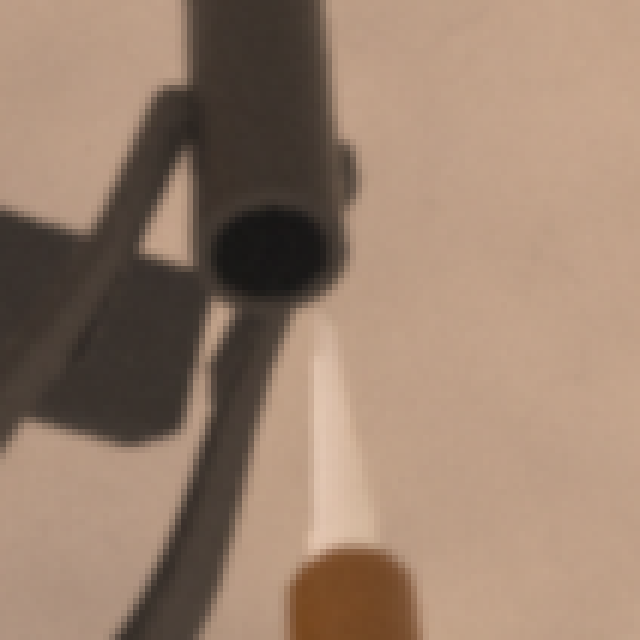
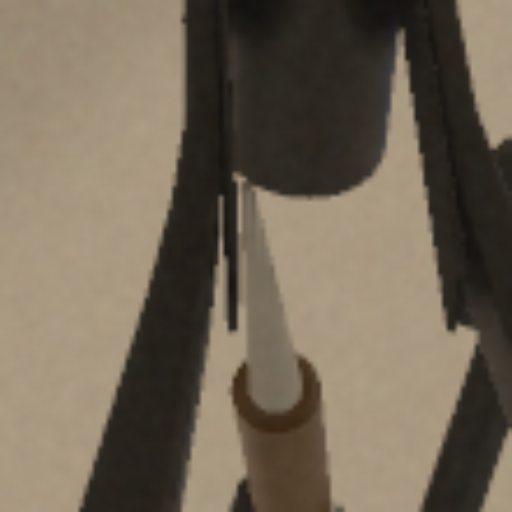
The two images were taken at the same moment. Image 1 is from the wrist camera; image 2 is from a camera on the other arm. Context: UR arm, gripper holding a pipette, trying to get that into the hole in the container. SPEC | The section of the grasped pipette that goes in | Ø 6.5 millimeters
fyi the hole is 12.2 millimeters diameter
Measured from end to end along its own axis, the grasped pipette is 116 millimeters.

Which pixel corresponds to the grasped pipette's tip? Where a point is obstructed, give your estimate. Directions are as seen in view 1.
(322, 315)

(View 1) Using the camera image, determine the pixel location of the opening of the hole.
(270, 254)

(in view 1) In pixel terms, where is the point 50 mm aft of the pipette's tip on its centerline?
(351, 608)

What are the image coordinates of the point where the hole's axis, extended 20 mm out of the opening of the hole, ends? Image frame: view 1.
(279, 395)

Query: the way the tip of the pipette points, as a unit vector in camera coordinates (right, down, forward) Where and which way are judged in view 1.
[0.01, -0.67, 0.74]

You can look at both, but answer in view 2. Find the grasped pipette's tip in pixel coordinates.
(247, 186)

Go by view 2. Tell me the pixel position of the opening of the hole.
(302, 136)

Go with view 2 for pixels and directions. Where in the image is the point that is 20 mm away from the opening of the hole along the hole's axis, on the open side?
(292, 273)

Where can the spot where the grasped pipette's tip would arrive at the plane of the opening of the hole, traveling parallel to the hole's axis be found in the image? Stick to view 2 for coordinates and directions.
(249, 130)

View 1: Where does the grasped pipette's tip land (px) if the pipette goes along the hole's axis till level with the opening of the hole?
(318, 262)

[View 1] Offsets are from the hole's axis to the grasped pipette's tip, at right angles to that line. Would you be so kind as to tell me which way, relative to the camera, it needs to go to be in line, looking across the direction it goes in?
Toward the camera

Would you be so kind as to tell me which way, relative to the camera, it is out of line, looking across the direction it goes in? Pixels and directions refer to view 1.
Away from the camera

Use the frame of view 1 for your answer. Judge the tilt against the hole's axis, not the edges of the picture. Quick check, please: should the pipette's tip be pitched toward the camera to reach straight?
Yes

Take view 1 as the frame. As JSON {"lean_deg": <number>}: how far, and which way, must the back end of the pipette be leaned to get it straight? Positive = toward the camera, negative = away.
{"lean_deg": -14.3}

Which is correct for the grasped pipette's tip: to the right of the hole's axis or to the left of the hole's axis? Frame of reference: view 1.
Right

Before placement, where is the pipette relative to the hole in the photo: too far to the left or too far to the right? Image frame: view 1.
It's too far to the right.
